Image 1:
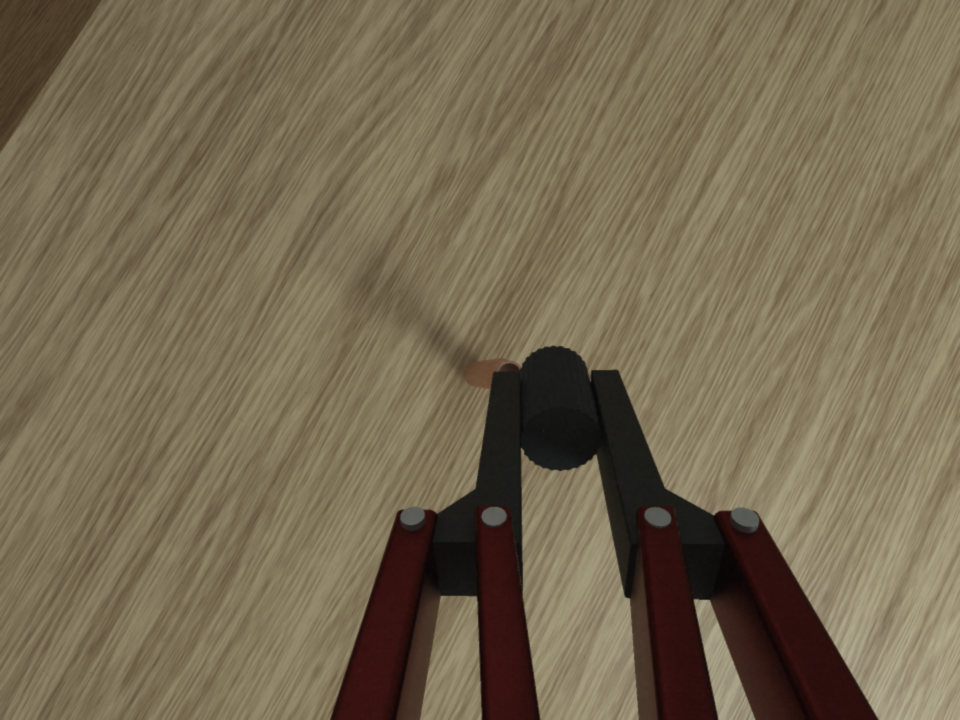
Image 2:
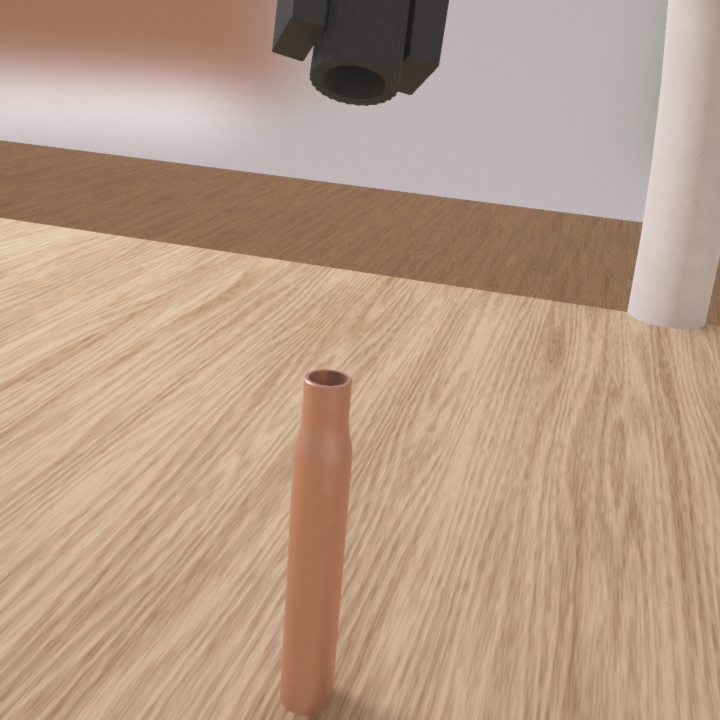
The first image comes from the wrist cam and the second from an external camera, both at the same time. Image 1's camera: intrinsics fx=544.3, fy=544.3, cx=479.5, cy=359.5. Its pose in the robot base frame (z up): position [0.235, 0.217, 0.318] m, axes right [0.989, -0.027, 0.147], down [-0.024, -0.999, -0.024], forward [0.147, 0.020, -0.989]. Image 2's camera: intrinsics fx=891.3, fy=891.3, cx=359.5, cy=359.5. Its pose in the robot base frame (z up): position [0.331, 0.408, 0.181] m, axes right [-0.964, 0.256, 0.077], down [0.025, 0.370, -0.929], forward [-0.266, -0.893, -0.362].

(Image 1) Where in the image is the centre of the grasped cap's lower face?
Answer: (553,375)

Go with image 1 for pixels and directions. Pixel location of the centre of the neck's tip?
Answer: (509,374)

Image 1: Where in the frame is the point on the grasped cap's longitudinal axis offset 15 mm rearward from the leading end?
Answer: (556,405)

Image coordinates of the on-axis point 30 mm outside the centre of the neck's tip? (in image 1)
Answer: (526,375)

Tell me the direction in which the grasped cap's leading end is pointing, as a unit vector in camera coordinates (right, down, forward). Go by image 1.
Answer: [0.06, -0.51, 0.86]

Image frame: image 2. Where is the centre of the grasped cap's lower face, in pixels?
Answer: (354,82)

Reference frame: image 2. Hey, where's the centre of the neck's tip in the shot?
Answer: (328,377)

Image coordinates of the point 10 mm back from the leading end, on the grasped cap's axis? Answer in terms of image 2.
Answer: (359,41)

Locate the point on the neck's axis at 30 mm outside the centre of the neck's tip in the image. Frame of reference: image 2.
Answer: (336,258)

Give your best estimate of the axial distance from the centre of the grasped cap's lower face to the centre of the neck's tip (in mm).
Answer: 68.9

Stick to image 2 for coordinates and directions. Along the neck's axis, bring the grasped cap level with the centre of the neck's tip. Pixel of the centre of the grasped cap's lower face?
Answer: (333,377)

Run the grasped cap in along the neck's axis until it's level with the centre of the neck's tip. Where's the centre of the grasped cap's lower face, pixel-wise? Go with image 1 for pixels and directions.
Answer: (506,374)

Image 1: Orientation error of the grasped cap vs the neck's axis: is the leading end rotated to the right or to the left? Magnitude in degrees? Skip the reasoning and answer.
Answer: 10° right

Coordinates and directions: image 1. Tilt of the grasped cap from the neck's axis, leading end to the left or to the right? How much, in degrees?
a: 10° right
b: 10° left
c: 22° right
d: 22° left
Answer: a

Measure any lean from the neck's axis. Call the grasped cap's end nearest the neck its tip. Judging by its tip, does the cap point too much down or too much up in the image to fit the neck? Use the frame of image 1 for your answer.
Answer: up

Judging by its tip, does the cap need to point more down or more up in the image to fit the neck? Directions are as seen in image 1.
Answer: down

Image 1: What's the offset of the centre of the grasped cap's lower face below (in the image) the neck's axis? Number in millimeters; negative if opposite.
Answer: -0.1

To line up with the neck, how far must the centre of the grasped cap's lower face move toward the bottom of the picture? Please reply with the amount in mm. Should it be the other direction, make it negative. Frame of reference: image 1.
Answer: +0.1

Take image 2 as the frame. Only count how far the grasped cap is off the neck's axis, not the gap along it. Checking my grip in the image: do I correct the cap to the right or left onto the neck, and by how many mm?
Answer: Left, 1.3 mm

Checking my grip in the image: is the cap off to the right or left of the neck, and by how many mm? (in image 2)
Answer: Right, 1.3 mm
